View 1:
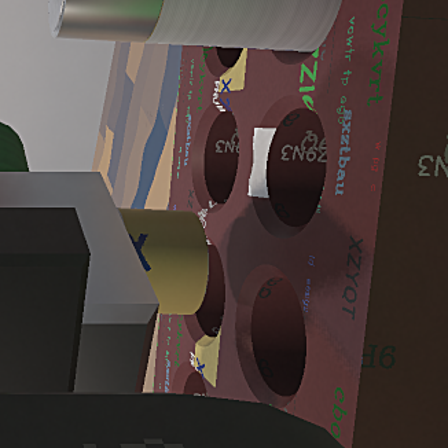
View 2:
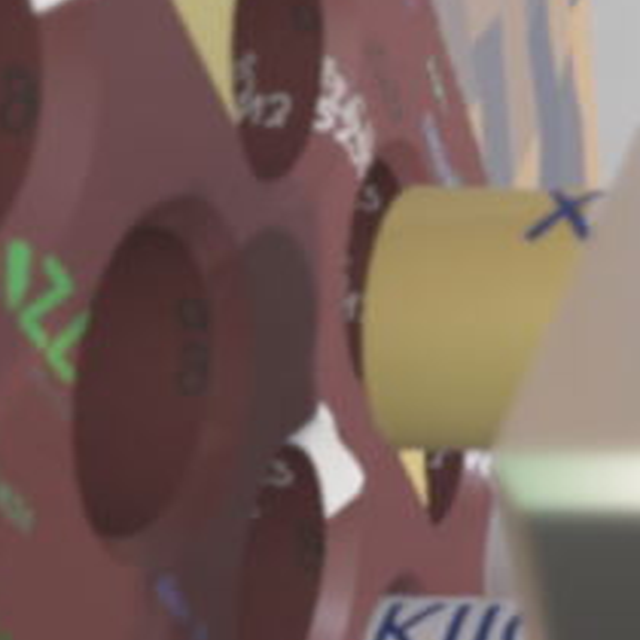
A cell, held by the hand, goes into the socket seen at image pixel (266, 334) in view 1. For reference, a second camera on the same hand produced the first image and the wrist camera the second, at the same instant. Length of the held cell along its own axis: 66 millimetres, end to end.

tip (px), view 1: (189, 262)
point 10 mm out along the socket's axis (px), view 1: (205, 331)
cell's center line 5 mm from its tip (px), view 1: (161, 261)
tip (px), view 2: (406, 316)
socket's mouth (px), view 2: (173, 380)
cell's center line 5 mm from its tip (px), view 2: (478, 318)
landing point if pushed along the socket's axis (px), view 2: (271, 313)
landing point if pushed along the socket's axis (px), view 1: (241, 265)
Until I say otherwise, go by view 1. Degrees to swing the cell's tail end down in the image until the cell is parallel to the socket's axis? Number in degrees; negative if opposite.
0
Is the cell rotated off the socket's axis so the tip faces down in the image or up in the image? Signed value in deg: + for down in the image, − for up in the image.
0
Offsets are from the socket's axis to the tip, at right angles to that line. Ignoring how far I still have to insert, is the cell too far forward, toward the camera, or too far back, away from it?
It's too far back.
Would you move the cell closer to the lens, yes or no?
Yes
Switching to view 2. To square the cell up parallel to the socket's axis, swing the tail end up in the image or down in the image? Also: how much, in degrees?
down, 1 deg
